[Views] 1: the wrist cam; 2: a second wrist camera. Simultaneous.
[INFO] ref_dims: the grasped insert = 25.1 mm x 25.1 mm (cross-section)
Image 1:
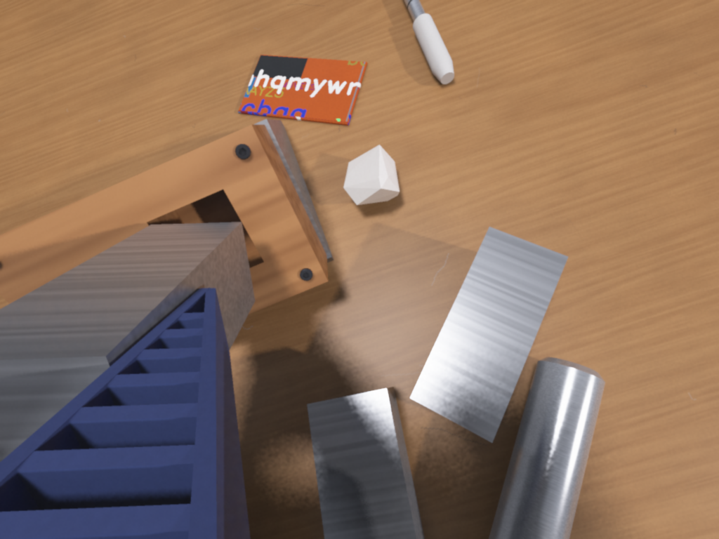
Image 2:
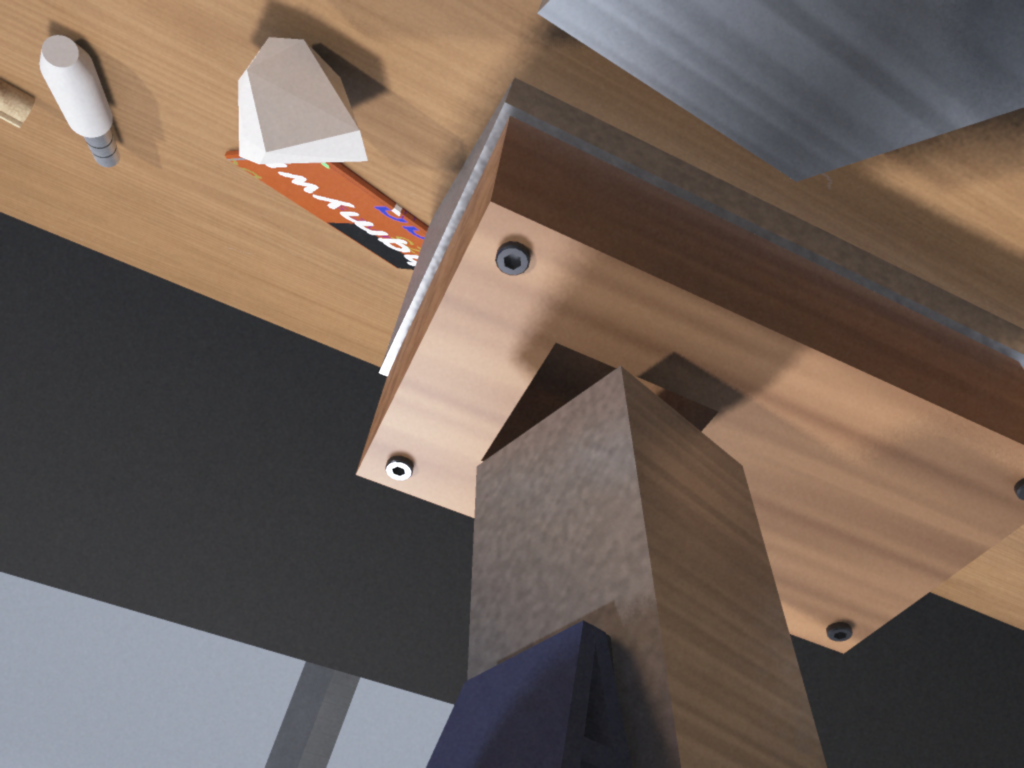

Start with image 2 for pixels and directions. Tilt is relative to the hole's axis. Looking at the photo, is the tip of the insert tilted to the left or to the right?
To the left.
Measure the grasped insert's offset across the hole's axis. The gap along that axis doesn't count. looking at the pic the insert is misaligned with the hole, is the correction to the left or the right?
to the left
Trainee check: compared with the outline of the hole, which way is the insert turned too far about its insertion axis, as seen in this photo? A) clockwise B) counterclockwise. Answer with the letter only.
A
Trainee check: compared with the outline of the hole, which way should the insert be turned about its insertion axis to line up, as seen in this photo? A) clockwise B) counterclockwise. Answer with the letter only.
B
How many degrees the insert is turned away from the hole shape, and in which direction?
20° clockwise
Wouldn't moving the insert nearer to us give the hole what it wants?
No
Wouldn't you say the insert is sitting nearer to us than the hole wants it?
Yes
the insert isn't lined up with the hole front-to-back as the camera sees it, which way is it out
forward, toward the camera
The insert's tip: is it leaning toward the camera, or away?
toward
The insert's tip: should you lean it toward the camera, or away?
away
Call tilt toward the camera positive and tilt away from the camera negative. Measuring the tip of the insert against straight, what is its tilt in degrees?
+3°
